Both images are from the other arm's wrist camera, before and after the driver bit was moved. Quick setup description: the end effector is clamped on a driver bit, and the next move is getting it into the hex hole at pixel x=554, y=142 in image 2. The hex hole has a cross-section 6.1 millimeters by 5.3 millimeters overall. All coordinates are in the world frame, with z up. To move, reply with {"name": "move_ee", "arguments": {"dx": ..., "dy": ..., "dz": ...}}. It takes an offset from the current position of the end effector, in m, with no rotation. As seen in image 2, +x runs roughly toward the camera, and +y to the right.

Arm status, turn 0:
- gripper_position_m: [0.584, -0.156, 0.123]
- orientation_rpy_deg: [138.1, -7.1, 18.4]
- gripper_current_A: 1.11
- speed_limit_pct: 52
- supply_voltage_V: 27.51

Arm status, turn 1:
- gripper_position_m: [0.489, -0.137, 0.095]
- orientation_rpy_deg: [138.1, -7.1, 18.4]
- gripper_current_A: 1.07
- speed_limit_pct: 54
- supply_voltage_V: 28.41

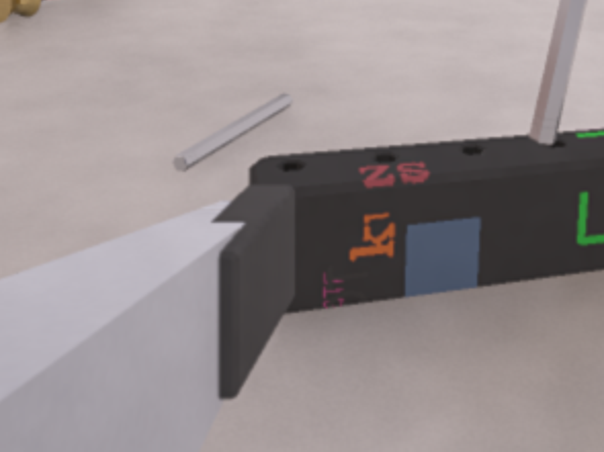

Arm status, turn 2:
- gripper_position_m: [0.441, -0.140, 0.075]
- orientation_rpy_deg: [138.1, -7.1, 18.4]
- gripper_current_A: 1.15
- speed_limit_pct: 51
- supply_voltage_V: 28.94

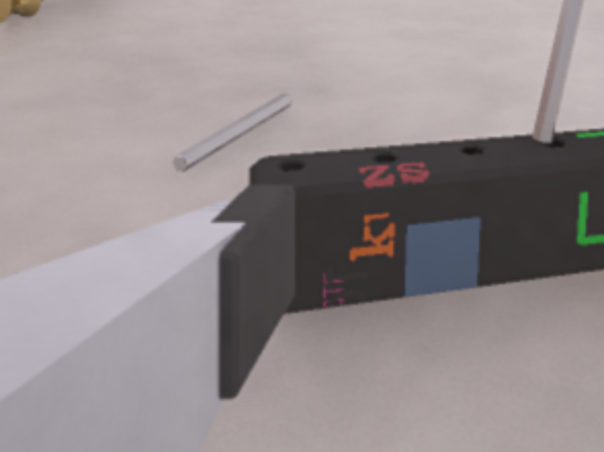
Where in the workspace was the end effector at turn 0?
[0.584, -0.156, 0.123]
